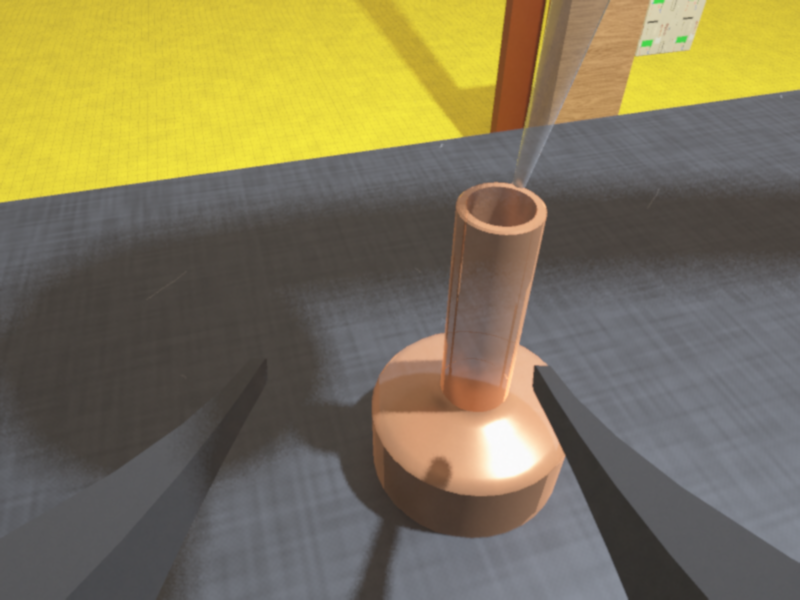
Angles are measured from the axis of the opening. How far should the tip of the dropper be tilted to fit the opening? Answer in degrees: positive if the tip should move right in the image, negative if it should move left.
+8°
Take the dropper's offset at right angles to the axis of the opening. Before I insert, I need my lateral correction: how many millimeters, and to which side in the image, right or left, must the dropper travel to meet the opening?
2.5 mm, left
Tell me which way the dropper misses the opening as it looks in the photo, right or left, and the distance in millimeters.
Right, 2.5 millimeters
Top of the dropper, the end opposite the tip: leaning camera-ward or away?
Away
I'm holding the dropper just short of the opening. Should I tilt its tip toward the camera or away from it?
Away from the camera.
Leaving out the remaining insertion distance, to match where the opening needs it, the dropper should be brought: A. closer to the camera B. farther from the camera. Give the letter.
A
